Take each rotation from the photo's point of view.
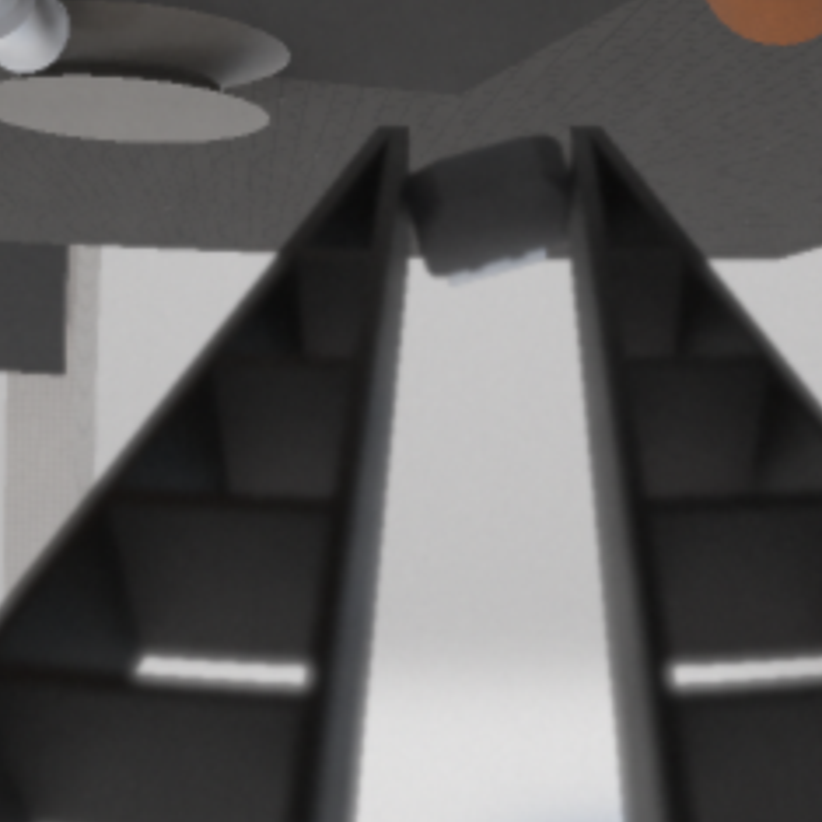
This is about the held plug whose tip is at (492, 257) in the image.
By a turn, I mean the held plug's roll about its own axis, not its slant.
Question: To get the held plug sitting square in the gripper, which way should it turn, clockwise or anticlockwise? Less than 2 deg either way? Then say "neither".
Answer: clockwise
